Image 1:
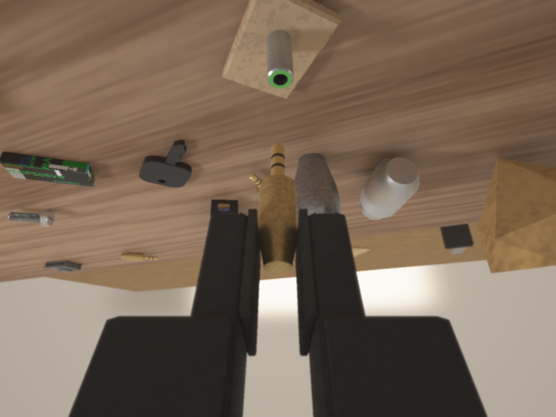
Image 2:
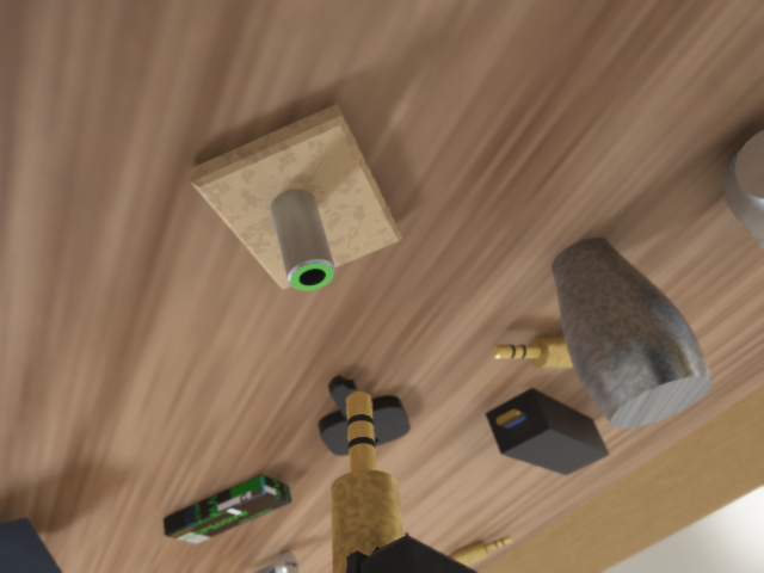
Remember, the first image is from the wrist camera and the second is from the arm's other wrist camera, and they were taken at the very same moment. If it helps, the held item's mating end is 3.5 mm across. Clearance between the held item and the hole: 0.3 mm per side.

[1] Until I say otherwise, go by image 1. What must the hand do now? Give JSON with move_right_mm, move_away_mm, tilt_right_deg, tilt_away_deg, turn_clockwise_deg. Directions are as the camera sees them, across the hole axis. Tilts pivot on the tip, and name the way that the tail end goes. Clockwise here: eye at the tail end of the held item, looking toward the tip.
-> {"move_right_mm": 1.3, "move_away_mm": -4.5, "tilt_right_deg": 1, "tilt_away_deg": 14, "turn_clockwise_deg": 0}
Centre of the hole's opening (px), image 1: [280, 79]
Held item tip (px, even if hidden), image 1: [277, 147]
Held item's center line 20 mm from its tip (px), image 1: [277, 206]
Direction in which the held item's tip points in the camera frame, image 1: [0.00, -0.80, 0.60]
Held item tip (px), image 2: [358, 396]
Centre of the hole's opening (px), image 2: [312, 277]
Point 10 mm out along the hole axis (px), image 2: [326, 331]
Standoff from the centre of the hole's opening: 19 mm
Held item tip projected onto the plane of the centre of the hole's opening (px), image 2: [329, 289]
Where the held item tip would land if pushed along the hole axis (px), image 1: [276, 92]
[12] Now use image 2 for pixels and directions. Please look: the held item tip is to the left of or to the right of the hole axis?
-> Right
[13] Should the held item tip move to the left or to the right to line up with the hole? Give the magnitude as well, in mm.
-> 2 mm left
